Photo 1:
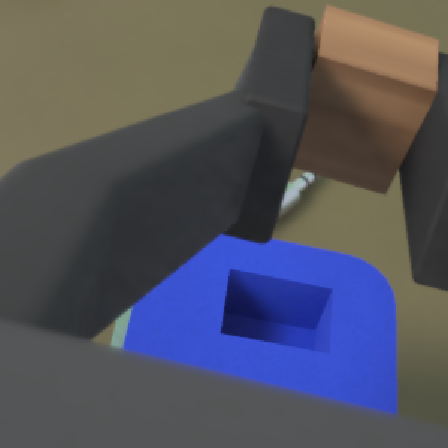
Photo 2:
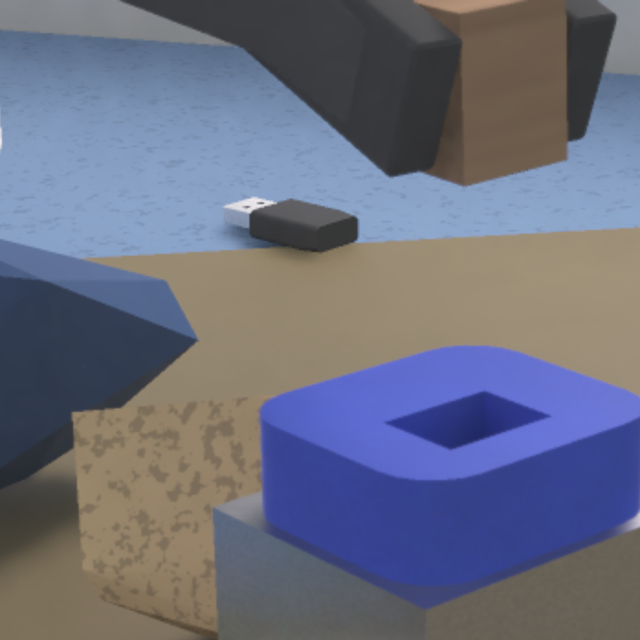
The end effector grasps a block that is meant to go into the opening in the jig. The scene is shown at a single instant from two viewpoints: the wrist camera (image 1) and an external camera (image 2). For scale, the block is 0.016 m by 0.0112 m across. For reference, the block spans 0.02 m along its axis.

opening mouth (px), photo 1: (278, 310)
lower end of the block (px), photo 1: (334, 152)
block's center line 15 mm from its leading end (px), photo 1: (368, 76)
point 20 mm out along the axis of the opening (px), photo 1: (308, 231)
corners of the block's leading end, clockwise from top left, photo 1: (286, 110), (389, 141), (385, 195), (276, 163)
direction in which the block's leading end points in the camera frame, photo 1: [-0.30, 0.73, 0.61]
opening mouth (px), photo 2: (468, 419)
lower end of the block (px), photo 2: (486, 164)
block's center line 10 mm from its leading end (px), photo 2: (485, 82)
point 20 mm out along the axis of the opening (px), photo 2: (468, 267)
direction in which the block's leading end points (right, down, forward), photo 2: [0.03, 0.91, 0.41]
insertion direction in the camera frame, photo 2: [0.00, 0.92, 0.39]
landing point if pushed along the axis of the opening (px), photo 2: (485, 426)
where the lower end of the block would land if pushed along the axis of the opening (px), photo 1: (281, 293)
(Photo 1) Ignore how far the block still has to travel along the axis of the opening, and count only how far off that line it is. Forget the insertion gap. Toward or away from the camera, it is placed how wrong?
Too far away from the camera
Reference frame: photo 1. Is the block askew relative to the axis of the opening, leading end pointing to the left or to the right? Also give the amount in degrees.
2.3 degrees left
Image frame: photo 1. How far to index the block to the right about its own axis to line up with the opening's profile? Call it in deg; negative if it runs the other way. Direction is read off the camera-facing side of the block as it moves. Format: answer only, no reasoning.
+3.4
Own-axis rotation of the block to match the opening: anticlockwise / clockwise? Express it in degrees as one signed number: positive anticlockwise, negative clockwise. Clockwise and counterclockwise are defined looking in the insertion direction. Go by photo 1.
+3.4
